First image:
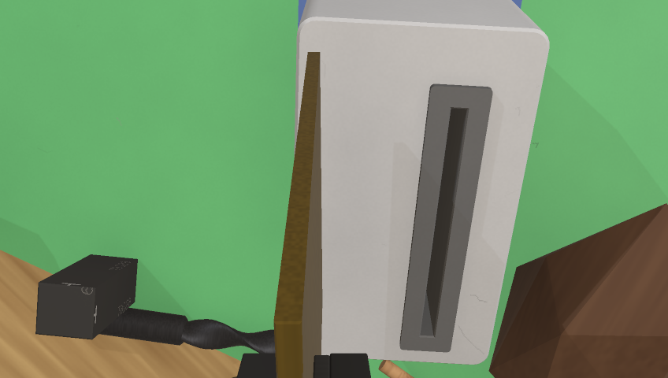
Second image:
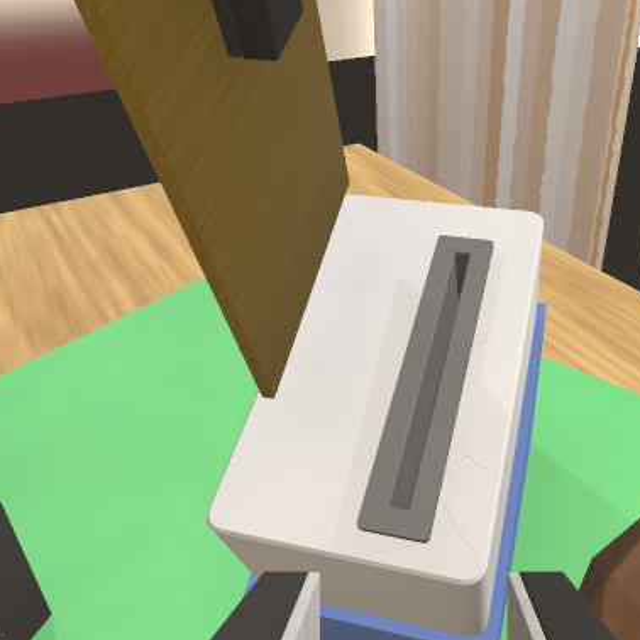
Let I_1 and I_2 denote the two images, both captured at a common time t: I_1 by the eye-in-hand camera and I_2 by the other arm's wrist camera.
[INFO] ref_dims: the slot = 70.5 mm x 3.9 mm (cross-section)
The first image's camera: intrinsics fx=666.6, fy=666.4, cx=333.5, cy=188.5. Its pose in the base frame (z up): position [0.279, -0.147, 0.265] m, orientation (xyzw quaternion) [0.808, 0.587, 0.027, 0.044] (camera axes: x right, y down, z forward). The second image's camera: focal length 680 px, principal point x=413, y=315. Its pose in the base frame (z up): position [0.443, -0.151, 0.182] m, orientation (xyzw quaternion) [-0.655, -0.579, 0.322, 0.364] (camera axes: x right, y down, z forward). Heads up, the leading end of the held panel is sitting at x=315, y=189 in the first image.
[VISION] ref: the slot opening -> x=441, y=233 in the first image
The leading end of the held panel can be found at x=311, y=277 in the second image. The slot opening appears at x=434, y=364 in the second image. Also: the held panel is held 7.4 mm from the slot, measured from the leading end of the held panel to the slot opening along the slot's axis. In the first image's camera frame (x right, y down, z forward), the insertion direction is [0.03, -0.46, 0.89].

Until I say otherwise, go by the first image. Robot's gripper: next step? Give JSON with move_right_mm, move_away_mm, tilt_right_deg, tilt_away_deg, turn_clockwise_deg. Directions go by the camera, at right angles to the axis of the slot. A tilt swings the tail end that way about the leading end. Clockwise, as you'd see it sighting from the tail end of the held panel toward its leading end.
{"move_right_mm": 31.4, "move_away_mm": 19.7, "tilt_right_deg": -2, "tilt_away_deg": 0, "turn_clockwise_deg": 3}
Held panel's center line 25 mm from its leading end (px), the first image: x=313, y=242
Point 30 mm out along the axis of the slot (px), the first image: x=456, y=301
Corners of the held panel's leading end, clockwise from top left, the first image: x=307, y=52, x=320, y=52, x=322, y=301, x=312, y=301
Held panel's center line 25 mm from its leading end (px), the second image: x=290, y=203
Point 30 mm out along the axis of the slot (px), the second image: x=424, y=281
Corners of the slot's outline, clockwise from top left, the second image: x=455, y=252, x=469, y=253, x=407, y=509, x=388, y=505
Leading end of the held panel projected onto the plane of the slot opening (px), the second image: x=317, y=296
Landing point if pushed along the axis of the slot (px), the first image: x=317, y=175
